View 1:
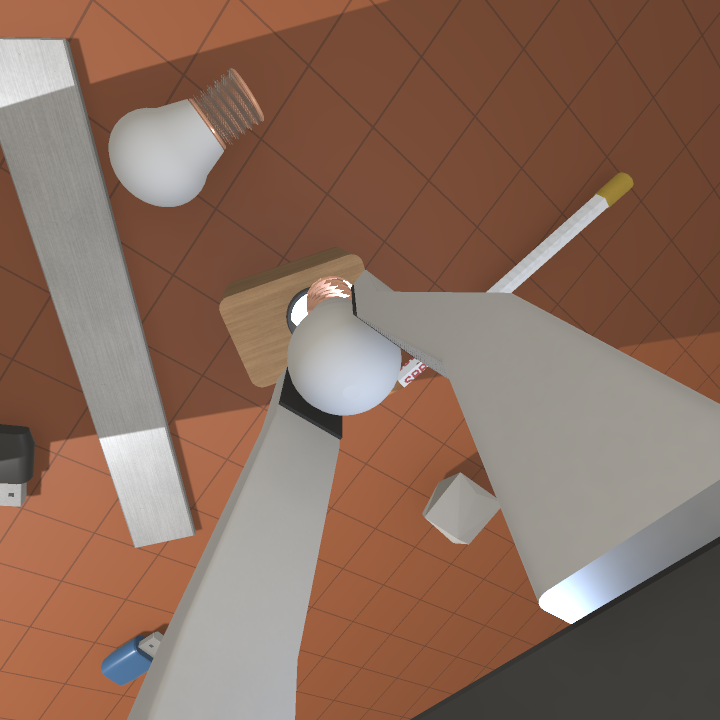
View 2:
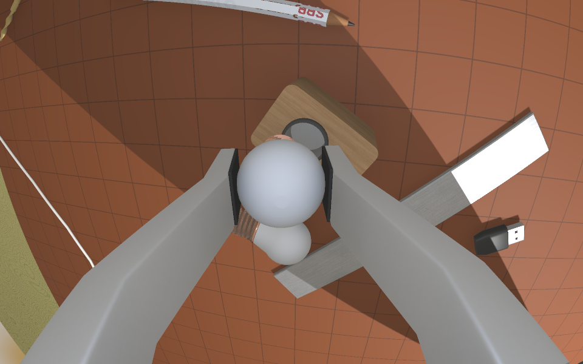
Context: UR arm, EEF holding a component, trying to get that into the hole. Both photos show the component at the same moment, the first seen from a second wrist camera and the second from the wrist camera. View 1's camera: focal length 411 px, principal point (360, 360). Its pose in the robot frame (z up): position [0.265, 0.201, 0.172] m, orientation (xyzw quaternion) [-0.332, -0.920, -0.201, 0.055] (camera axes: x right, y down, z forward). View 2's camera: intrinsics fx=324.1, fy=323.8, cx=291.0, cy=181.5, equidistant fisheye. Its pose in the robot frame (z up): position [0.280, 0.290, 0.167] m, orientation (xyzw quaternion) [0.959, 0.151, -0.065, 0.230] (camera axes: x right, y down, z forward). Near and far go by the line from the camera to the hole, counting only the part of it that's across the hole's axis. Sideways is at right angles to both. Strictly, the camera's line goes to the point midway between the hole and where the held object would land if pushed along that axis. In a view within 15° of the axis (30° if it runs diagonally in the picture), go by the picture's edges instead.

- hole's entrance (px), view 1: (318, 318)
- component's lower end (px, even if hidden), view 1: (332, 299)
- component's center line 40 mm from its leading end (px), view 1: (346, 368)
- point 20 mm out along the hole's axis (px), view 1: (327, 333)
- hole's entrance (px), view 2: (303, 142)
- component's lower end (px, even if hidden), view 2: (280, 152)
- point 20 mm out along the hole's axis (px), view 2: (295, 158)
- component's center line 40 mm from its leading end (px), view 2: (281, 189)
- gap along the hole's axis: 9 mm
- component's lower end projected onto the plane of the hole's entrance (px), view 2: (284, 146)
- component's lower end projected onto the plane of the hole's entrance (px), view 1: (327, 294)

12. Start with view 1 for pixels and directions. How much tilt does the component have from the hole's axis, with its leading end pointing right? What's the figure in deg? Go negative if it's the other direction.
+5.0

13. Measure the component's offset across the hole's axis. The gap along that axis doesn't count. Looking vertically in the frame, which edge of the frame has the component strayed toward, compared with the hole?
The top edge

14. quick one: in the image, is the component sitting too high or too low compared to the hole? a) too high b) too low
a

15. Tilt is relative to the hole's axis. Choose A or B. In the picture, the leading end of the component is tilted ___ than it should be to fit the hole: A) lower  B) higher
B

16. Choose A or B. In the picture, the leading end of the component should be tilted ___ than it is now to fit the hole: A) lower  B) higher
A

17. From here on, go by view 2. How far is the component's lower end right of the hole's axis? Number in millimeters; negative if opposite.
-7

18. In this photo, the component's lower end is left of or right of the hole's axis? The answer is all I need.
left

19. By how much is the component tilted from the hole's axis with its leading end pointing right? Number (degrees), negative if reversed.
-9.9
